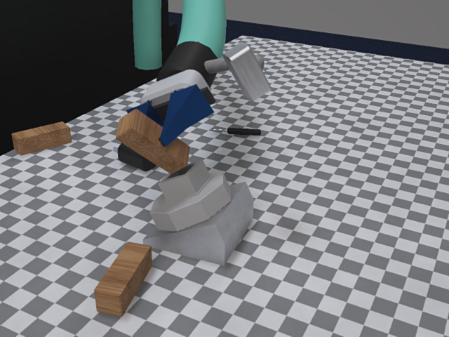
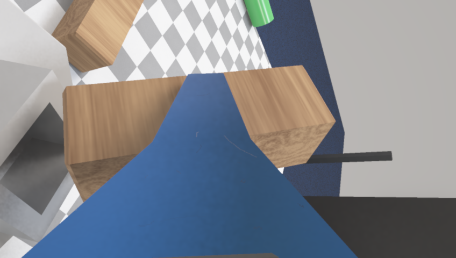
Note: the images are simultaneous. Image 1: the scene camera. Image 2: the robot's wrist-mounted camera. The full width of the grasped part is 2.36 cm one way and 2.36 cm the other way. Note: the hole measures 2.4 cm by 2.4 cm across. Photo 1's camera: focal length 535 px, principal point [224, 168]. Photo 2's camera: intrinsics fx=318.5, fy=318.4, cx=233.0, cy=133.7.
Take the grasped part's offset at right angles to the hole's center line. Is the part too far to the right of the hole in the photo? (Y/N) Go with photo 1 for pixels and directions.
Y

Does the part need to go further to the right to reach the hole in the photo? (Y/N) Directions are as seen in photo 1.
N

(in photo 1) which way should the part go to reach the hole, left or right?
left

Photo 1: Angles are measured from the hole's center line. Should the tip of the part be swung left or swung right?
It should be swung left.

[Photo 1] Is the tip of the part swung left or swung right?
It's swung right.

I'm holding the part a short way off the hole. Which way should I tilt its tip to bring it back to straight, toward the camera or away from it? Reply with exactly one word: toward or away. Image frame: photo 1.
toward

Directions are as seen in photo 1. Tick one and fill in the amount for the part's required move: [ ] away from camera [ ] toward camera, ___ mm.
Away from camera, 6 mm

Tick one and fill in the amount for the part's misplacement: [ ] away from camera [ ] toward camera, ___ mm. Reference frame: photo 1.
Toward camera, 6 mm
